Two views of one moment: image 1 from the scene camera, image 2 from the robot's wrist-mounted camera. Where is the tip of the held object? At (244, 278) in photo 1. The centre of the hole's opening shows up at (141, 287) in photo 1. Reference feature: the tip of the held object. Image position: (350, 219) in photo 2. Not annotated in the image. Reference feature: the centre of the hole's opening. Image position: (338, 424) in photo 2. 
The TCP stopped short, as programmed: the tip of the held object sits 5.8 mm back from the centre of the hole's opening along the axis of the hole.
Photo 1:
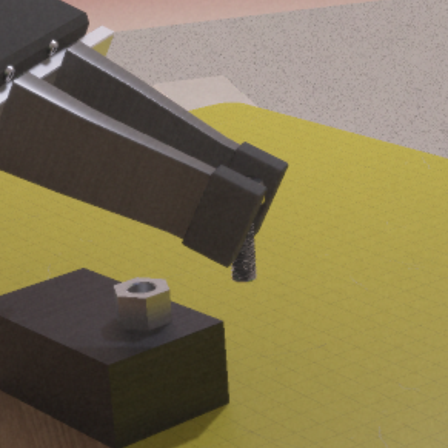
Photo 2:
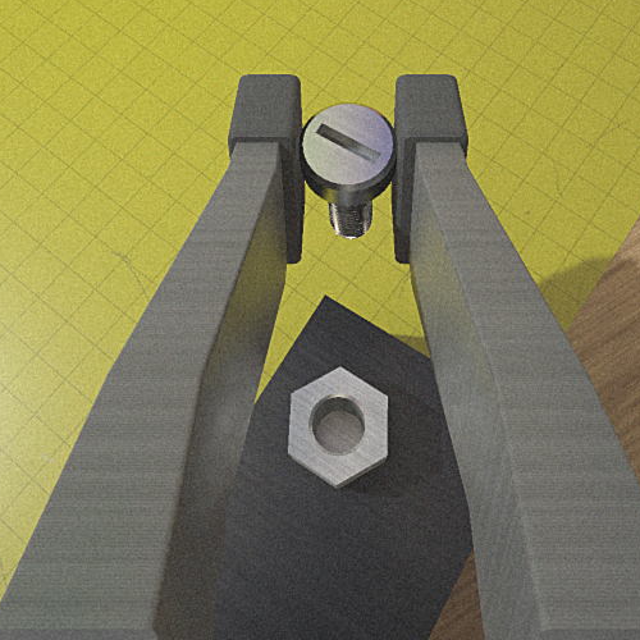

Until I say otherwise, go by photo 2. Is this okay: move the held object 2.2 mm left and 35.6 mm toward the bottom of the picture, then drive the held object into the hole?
Yes. It's already straight, so go ahead.
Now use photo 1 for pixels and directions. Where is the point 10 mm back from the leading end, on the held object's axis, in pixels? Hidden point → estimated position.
(242, 248)
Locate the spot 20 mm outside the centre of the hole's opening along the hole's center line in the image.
(136, 229)
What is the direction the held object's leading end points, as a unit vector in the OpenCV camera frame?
[0.08, 0.96, 0.28]
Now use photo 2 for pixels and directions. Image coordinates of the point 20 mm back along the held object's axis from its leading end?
(349, 175)
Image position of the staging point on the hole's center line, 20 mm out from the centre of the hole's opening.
(336, 407)
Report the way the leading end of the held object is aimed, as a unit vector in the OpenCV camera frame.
[0.02, 0.45, 0.90]
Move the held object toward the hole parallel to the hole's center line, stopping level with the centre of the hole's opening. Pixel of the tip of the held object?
(351, 230)
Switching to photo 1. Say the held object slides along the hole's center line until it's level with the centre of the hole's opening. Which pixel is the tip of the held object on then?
(245, 296)
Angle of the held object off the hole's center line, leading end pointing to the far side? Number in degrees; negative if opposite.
-0.4
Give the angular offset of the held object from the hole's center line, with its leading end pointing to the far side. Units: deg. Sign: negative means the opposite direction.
-0.4
